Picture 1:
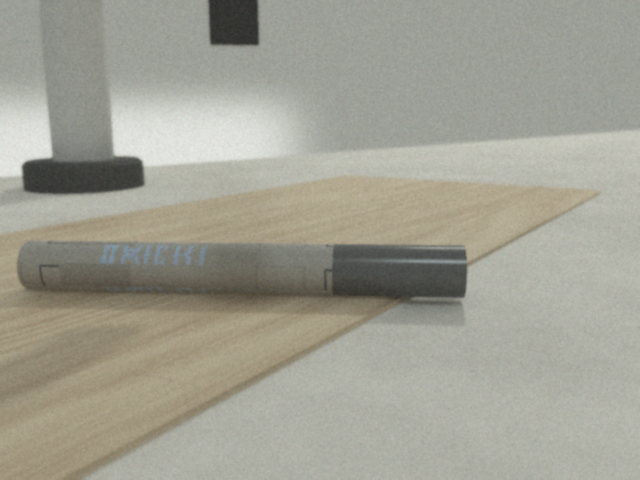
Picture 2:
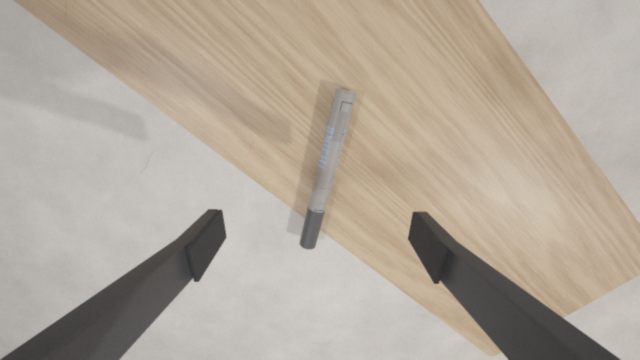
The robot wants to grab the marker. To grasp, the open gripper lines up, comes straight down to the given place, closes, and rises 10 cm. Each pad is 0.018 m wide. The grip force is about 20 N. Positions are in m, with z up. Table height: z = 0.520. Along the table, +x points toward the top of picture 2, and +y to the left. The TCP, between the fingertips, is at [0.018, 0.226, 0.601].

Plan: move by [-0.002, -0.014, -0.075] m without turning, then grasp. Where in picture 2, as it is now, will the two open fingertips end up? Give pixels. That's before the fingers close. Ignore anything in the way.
[274, 178] and [393, 179]

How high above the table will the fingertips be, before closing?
0.006 m

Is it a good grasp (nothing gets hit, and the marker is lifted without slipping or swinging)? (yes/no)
yes

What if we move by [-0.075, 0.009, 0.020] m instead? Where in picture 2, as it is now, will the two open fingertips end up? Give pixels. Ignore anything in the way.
[215, 351] and [388, 352]

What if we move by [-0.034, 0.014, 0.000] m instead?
[209, 272] and [378, 273]

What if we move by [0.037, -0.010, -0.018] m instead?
[245, 149] and [425, 151]

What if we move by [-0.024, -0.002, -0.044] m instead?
[253, 219] and [386, 220]

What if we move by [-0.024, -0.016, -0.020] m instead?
[265, 237] and [417, 239]

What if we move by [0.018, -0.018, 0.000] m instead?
[254, 193] and [449, 195]

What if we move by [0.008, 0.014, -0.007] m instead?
[203, 205] and [383, 207]

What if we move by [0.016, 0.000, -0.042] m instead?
[244, 171] and [391, 173]
